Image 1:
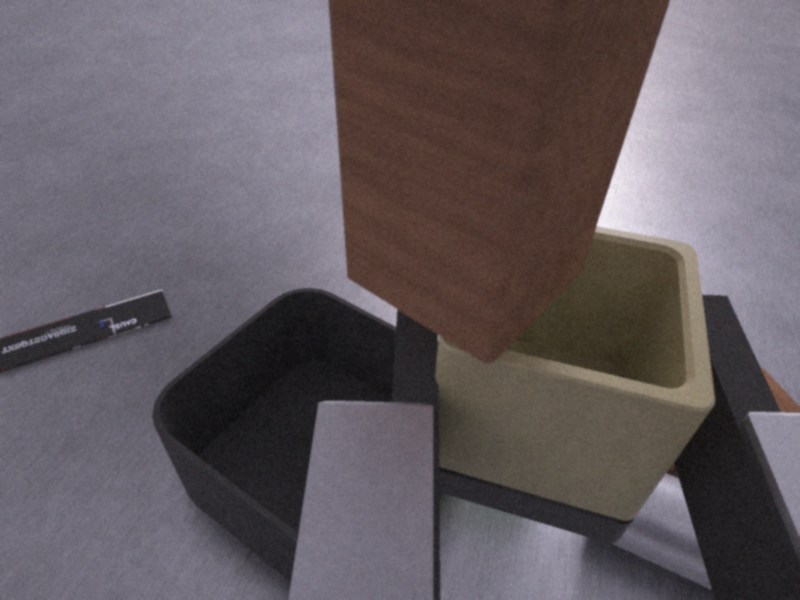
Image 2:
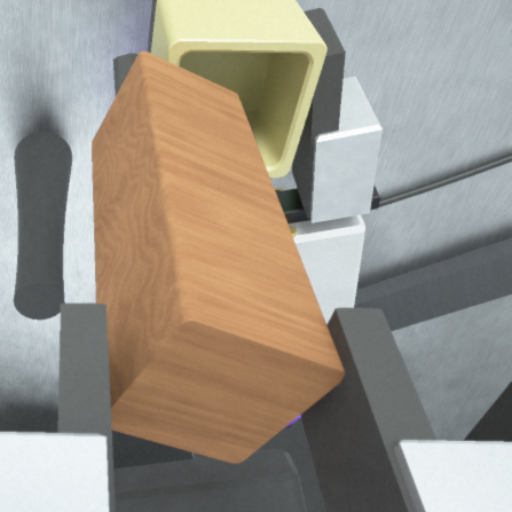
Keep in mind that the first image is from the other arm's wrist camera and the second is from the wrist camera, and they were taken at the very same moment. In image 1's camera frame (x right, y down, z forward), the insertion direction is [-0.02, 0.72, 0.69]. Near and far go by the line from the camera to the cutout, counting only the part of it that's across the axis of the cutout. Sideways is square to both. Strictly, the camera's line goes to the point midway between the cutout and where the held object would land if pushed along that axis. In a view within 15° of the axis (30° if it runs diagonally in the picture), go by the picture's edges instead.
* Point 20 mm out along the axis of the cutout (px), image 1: (614, 182)
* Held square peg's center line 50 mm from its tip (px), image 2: (185, 239)
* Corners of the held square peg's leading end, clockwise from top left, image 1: (343, 275), (449, 201), (586, 266), (489, 366)
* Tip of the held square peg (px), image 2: (162, 121)

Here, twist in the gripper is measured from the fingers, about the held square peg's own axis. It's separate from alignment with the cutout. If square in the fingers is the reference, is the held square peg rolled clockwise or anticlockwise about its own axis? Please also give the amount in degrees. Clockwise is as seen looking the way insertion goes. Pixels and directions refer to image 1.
Clockwise, 23°

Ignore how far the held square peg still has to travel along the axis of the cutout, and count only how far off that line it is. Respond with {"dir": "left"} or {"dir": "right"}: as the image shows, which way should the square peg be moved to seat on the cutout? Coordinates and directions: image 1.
{"dir": "right"}

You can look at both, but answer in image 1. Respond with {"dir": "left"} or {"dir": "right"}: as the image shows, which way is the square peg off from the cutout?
{"dir": "left"}
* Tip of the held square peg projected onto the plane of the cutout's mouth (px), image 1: (466, 273)

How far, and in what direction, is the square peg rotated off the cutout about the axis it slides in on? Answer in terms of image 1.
23 degrees clockwise

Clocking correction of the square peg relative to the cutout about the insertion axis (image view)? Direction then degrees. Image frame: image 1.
CCW 23 deg
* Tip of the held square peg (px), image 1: (466, 271)
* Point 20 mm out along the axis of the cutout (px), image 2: (248, 155)
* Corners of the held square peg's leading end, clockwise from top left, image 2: (141, 49), (240, 95), (180, 183), (89, 145)
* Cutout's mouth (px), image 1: (579, 289)
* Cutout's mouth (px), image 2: (233, 114)
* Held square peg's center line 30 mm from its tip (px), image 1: (489, 95)
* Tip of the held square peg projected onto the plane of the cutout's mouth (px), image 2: (162, 120)
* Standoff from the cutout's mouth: 0.4 mm

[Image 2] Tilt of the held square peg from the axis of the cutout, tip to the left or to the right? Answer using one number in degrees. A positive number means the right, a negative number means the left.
0
